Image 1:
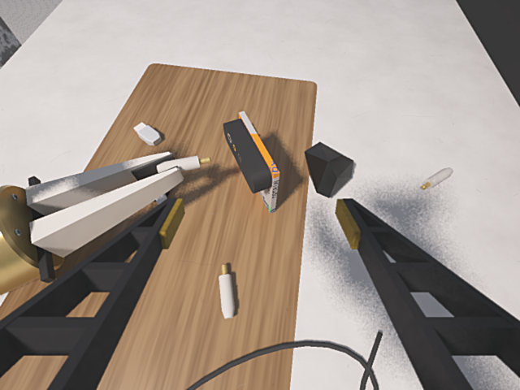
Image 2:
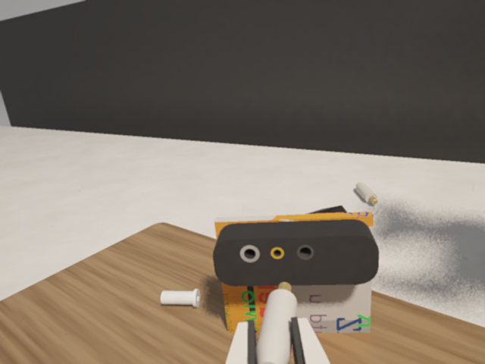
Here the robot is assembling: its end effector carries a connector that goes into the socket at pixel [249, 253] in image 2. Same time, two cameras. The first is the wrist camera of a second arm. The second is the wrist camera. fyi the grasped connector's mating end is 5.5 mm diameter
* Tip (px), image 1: [210, 159]
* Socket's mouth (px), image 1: [229, 138]
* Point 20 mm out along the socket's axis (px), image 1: [210, 144]
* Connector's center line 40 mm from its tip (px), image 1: [166, 168]
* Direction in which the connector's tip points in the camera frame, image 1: [0.95, -0.22, 0.22]
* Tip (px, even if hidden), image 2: [285, 286]
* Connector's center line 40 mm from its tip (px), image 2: [272, 354]
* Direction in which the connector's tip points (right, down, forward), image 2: [0.21, -0.29, 0.94]
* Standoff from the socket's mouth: 25.4 mm
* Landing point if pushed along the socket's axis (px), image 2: [284, 255]
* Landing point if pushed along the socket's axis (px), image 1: [235, 151]

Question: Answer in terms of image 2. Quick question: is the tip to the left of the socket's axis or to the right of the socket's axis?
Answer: Right

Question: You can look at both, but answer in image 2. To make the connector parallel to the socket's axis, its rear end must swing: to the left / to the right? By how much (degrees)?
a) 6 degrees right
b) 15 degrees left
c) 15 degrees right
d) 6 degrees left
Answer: a

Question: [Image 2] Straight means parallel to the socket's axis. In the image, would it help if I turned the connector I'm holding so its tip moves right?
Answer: No

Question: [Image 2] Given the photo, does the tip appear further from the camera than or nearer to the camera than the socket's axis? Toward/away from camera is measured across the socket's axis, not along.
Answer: Nearer

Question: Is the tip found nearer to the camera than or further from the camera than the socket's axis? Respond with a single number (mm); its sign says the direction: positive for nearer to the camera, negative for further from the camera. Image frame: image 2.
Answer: 0.8

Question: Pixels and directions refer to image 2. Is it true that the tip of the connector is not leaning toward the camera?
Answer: Yes

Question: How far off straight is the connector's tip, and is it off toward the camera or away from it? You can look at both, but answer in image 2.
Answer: 3°, away from the camera

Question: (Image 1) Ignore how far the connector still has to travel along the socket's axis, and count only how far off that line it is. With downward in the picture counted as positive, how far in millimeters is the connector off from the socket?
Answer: +13.7 mm

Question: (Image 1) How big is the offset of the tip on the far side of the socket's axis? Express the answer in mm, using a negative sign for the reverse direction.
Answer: -10.0

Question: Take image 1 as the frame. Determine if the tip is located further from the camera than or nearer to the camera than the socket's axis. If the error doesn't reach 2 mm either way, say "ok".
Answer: Nearer
